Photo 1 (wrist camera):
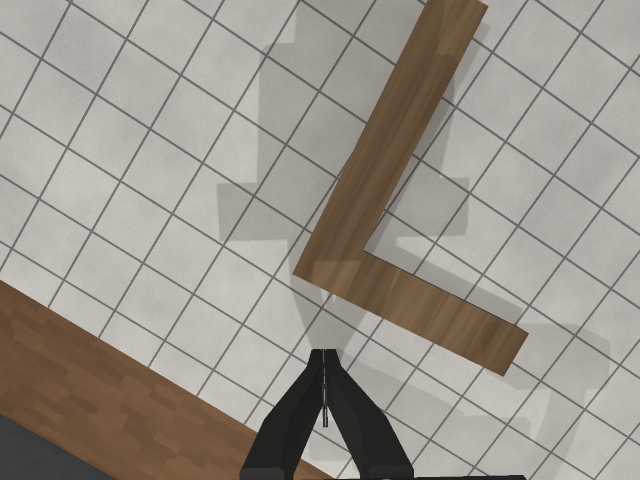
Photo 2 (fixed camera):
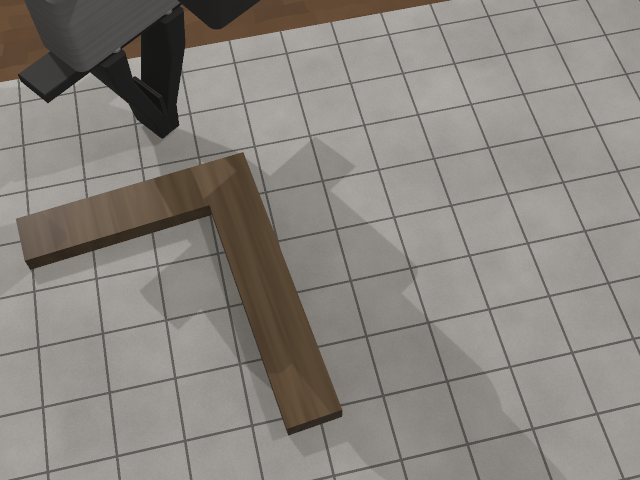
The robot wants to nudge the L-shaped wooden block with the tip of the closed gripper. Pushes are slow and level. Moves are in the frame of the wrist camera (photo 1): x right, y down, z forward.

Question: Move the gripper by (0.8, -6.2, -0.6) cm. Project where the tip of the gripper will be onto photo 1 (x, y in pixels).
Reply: (339, 257)

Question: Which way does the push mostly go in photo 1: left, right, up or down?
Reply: up

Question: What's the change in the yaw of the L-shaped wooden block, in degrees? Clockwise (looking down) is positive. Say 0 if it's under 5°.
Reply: 10
